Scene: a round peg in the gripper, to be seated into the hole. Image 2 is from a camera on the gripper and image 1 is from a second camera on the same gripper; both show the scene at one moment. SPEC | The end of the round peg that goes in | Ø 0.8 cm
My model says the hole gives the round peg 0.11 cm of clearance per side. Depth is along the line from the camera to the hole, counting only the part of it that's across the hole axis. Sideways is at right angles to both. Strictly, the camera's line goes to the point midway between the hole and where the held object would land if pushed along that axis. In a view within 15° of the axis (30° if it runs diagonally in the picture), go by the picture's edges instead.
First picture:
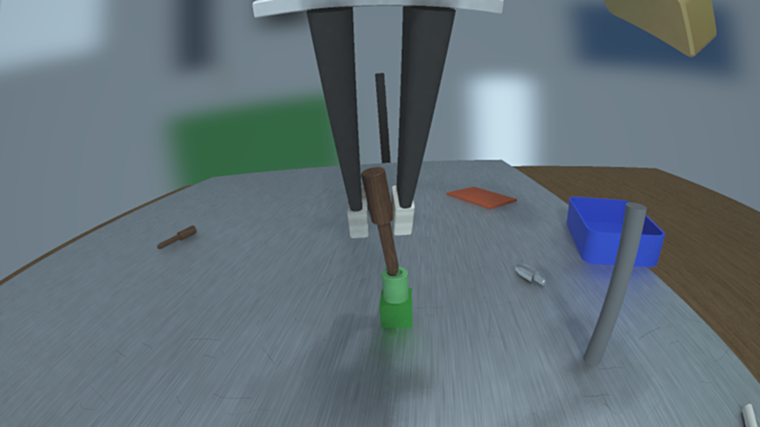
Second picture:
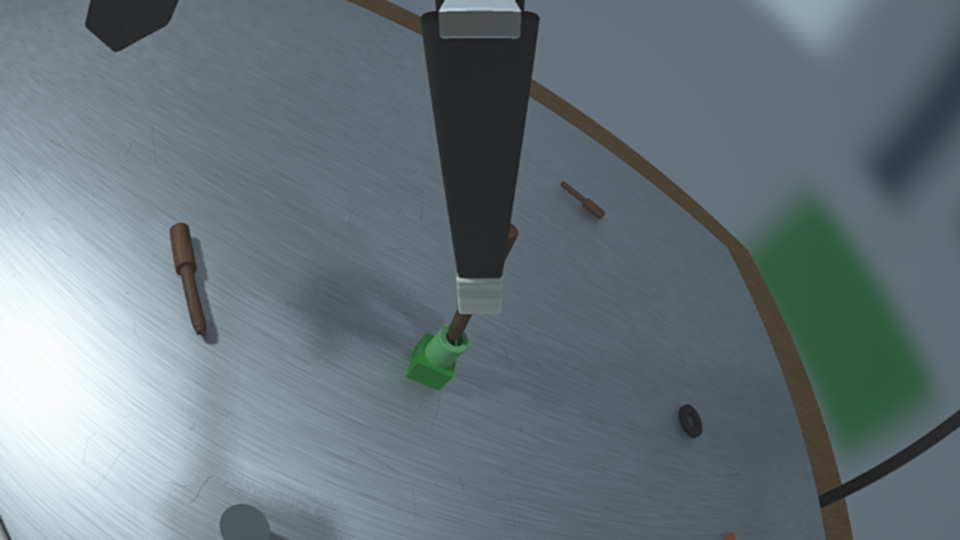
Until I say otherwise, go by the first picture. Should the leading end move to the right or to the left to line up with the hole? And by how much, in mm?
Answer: 1 mm right
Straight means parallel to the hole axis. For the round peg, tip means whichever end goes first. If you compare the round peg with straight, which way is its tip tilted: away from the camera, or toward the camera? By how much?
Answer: Away from the camera, 10 degrees
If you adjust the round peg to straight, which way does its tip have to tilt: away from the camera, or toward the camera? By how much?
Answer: Toward the camera, 10 degrees
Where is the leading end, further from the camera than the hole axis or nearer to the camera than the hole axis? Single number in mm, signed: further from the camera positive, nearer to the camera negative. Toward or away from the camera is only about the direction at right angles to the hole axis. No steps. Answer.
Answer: -1
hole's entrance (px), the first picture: (394, 272)
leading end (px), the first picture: (393, 272)
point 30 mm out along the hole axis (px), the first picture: (391, 230)
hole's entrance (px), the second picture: (454, 338)
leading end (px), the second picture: (453, 335)
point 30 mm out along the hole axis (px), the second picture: (483, 306)
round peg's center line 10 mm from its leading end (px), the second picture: (459, 323)
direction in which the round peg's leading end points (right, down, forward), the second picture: [-0.34, 0.74, 0.58]
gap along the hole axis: 1 mm
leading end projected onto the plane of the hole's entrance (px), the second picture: (452, 336)
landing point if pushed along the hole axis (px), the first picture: (393, 273)
